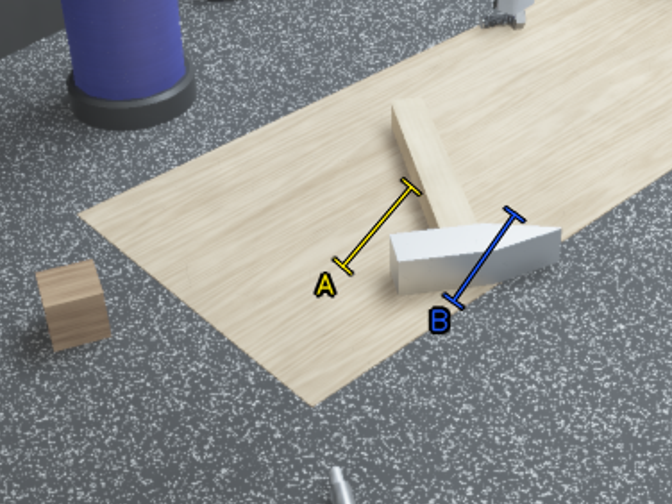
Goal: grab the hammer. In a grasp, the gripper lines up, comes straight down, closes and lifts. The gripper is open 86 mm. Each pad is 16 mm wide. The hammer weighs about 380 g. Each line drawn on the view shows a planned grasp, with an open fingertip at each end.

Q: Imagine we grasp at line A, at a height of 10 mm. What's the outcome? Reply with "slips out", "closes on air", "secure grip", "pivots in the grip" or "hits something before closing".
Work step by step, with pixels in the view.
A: Open fingertips: (342, 266) and (411, 186)
Way in: a finger hits the hammer at (420, 178).
Answer: hits something before closing
